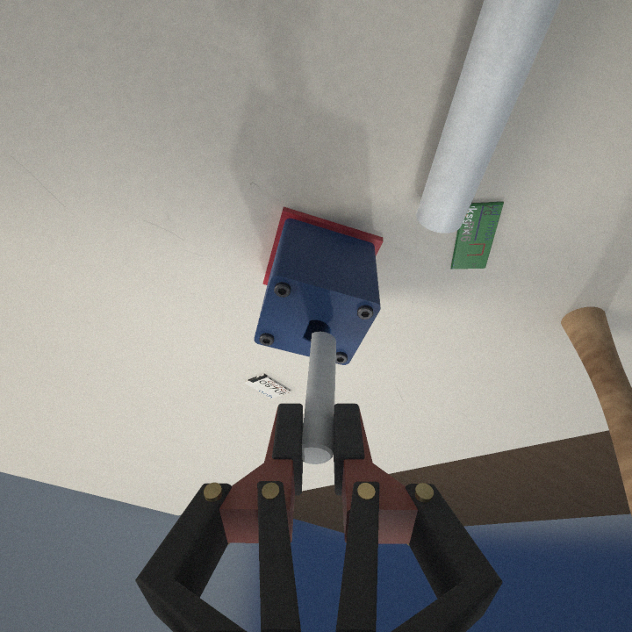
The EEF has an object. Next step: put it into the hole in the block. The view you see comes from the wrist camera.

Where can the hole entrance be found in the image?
x=315, y=331
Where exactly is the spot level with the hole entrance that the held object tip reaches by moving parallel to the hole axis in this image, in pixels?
x=321, y=330
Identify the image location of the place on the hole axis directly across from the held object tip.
x=314, y=342
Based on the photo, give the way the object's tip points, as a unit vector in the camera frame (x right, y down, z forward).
[0.06, -0.68, 0.73]
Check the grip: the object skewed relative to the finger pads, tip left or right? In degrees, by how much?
Right, 3°
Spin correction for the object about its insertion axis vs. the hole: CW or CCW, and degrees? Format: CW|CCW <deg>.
CW 18
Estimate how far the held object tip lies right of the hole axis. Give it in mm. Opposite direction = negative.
2.7
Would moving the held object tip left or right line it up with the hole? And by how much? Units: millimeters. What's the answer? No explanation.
Left, 2.7 mm
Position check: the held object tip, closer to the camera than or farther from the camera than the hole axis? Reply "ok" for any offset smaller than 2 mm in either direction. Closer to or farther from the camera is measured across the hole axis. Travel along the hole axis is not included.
ok
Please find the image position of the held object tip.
x=321, y=340
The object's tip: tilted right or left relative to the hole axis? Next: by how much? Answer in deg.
0°
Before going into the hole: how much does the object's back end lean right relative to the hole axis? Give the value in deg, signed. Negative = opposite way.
0
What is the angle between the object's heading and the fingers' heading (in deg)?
10°
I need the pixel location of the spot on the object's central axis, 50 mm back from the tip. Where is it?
x=313, y=453
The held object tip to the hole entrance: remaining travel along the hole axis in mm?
6.4 mm
